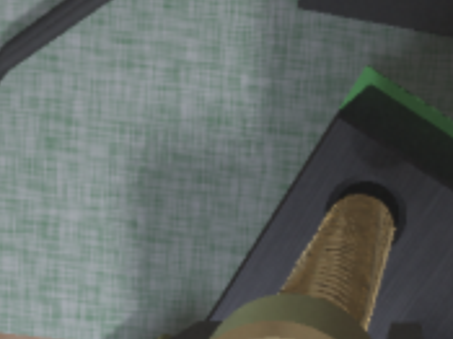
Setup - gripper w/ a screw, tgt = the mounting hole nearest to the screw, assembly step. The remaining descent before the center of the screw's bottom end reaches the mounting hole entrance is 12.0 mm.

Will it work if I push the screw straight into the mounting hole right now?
Yes. It's lined up and straight, so slide it straight in.
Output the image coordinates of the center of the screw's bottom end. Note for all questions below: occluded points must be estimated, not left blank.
(360, 226)
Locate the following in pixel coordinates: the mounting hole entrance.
(365, 215)
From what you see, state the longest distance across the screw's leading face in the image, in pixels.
62 px
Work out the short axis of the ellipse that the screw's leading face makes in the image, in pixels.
59 px
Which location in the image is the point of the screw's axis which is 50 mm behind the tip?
(330, 295)
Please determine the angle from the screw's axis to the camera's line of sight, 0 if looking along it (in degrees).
15°
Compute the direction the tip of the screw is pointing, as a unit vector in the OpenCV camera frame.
[0.01, -0.19, 0.98]
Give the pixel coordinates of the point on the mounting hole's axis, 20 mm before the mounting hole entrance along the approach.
(356, 235)
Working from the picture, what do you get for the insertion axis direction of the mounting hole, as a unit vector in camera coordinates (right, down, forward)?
[0.01, -0.19, 0.98]
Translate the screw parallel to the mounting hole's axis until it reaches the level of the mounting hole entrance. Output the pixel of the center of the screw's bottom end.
(365, 214)
